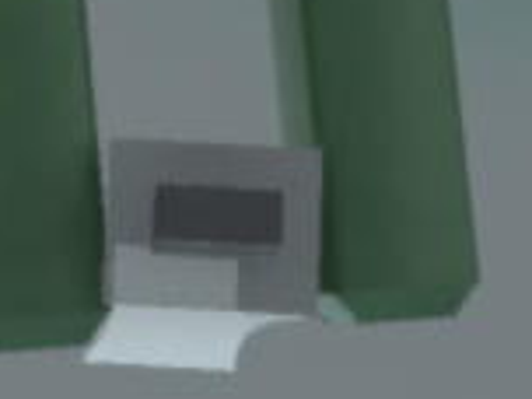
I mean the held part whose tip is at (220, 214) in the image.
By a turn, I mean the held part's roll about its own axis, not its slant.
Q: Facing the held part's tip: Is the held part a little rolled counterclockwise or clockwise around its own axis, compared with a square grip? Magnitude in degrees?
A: clockwise, 8°
